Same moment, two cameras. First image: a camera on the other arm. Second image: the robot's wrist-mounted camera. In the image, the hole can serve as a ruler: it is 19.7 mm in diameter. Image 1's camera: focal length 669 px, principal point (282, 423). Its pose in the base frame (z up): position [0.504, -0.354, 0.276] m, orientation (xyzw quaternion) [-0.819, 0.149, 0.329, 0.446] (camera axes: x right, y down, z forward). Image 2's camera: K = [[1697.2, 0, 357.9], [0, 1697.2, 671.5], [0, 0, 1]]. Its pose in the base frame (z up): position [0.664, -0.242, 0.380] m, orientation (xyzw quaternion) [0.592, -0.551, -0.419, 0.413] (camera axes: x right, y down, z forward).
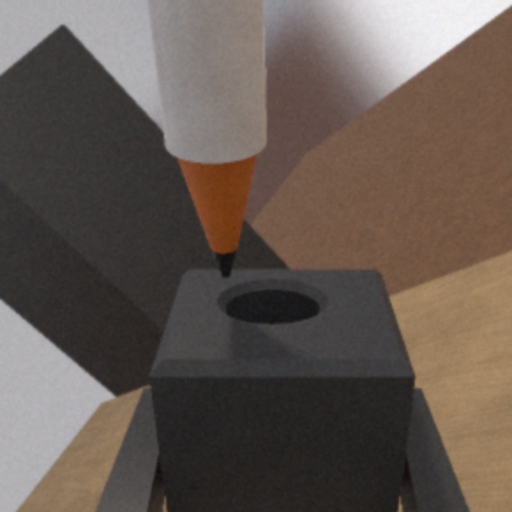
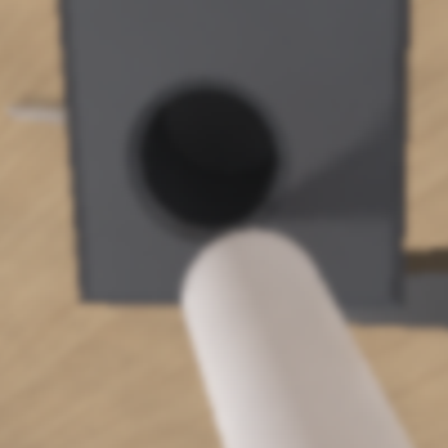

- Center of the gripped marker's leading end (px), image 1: (226, 275)
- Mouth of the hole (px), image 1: (272, 300)
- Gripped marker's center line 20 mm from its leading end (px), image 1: (219, 178)
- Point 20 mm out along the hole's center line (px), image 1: (271, 202)
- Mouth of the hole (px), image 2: (208, 163)
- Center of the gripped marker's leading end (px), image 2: (228, 241)
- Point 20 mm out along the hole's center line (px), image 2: (196, 199)
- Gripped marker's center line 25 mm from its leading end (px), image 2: (251, 296)
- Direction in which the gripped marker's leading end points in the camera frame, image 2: [-0.18, -0.49, 0.85]
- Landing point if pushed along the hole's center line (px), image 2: (231, 228)
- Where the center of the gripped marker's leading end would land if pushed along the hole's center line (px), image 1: (227, 306)
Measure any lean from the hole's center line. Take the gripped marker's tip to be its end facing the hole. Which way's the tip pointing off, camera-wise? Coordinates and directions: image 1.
Away from the camera.
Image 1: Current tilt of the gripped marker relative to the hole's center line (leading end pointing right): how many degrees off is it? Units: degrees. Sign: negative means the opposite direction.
+0.8
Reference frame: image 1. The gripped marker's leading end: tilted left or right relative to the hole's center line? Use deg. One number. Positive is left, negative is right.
-0.8
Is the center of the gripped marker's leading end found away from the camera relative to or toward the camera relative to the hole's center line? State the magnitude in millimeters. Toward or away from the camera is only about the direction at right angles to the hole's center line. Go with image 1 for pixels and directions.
2.5 mm toward
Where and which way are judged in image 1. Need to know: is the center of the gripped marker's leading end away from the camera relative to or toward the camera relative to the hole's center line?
Toward
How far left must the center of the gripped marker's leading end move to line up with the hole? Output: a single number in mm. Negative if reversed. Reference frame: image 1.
-9.3
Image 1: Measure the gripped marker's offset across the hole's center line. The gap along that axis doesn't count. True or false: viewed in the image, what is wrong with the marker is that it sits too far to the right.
False
